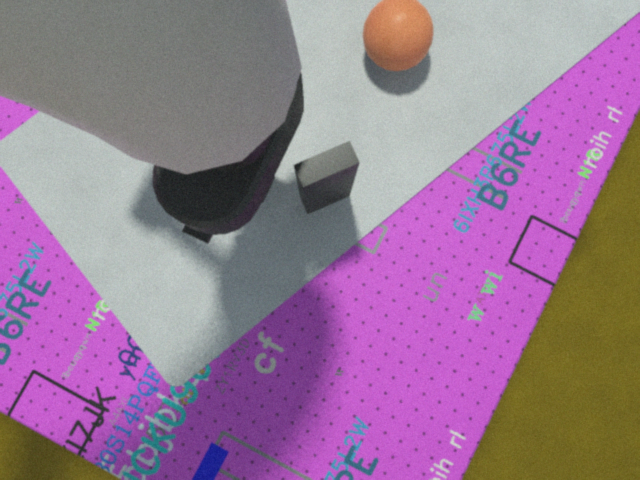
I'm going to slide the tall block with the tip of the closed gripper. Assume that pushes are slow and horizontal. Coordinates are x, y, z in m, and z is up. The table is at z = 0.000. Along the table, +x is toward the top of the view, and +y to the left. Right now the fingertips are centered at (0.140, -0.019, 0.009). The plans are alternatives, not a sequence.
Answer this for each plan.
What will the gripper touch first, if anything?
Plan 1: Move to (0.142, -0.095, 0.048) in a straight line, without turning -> The tall block
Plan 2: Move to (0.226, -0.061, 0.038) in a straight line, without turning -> Nothing
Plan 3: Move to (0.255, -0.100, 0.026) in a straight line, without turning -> The ball
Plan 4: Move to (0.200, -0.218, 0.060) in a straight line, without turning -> The tall block
